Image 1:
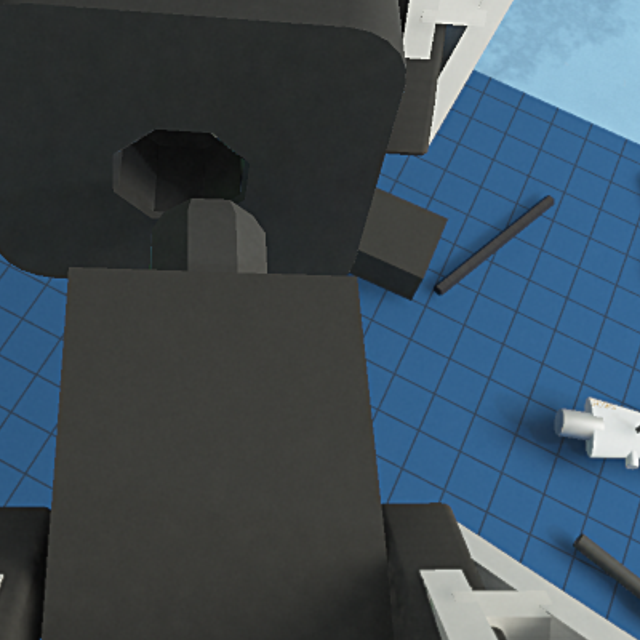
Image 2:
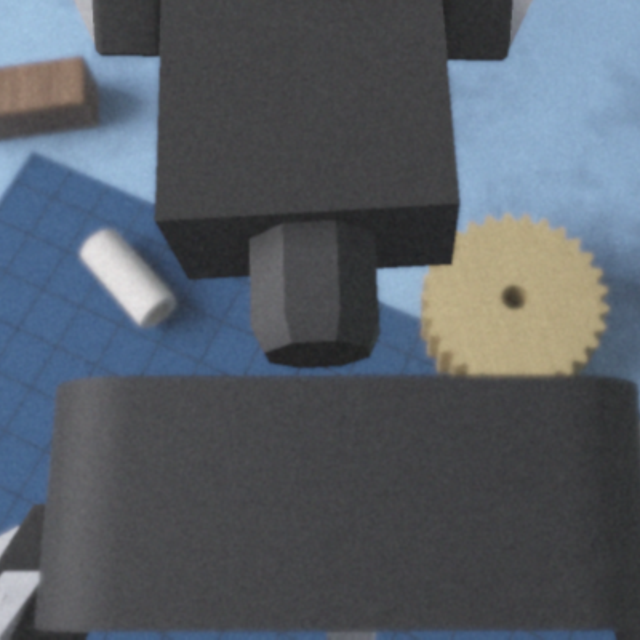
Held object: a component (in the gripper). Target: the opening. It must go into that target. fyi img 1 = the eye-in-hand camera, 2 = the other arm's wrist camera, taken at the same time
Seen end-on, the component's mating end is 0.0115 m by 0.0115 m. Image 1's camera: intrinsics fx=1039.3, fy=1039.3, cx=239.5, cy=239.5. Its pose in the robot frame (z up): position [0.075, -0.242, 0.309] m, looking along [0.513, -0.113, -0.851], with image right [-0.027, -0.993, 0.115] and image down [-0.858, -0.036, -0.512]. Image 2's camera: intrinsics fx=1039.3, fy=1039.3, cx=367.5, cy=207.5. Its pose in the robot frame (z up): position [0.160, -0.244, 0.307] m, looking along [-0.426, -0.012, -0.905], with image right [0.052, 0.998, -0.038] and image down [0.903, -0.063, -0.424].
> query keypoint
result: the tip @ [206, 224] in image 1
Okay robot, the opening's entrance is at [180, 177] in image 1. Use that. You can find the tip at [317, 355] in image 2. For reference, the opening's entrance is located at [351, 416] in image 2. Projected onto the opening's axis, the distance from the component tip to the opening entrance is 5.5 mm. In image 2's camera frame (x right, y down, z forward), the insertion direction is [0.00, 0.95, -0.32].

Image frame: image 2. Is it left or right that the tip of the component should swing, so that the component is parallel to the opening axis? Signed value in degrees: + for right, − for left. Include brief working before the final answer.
Tip at [317, 355]
30 mm back along its center line: [308, 65]
If it were straight, that would be at [321, 54]
The difference has a component of 13.5 px left
At about 10.01 px/mm, that's 13.5 / 10.01 = 1.3 mm
Its back end leans asin(1.3 / 30) = 2° that way, so its tip points right
Answer: -2

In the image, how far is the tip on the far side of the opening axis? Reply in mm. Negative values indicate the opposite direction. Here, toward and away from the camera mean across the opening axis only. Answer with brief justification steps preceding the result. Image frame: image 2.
Image 2: tip at [317, 355], opening at [351, 416]
Image 1: tip at [206, 224], opening at [180, 177]
Let g be the gap along the axis, d the offset away from image 2's camera, and s the offset to the right in image 2
s ≈ -3.0 mm
In image 2 it looks 5.4 mm out along the axis: 0.99 g - 0.12 d = 5.4
In image 1 it looks 4.7 mm out along the axis: 0.75 g + 0.66 d + 0.03 s = 4.7
Solving: g = 5.6 mm, d = 0.9 mm
Answer: 0.9

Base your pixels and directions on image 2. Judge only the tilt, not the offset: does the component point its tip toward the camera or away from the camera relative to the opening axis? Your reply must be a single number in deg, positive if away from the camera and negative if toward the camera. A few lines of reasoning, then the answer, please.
Tip at [317, 355]
30 mm back along its center line: [308, 65]
If it were straight, that would be at [321, 54]
The difference has a component of 10.6 px away from the camera
At about 4.51 px/mm, that's 10.6 / 4.51 = 2.4 mm
Its back end leans asin(2.4 / 30) = 5° that way, so its tip points toward the camera
Answer: -5
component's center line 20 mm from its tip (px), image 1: [209, 401]
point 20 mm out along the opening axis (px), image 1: [170, 336]
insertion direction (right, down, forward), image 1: [0.01, -0.79, 0.61]
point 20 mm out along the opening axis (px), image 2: [352, 199]
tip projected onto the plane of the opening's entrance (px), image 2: [317, 417]
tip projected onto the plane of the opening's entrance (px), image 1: [208, 184]
